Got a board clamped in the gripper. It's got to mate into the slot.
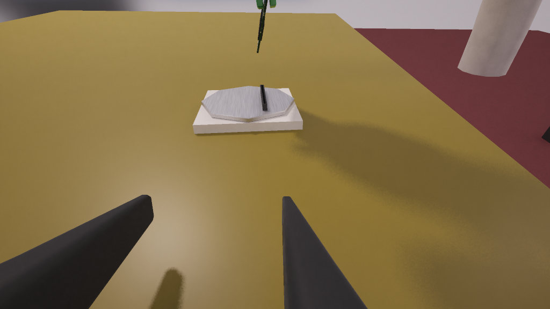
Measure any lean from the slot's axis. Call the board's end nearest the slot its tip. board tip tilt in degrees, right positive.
-11.7

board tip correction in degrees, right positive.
11.7

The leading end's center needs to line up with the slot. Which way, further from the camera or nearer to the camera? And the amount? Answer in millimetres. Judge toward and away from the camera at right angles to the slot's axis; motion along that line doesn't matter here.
Can't tell exactly from this view: somewhere between 8.0 mm nearer and 6.0 mm further. I'd look again from closer, or from another side.

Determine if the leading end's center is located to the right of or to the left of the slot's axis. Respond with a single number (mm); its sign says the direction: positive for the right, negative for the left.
-2.9

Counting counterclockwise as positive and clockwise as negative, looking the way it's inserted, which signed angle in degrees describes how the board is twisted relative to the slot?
-3.3°

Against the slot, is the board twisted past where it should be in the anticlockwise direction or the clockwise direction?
clockwise

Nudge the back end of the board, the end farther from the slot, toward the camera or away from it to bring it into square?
Away from it
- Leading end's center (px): (258, 39)
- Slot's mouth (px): (263, 93)
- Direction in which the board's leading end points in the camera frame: [-0.22, 0.68, 0.70]
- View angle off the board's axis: 68.0 degrees
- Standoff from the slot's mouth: 54.0 mm
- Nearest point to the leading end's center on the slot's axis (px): (261, 39)
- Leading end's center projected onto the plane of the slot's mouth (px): (260, 92)
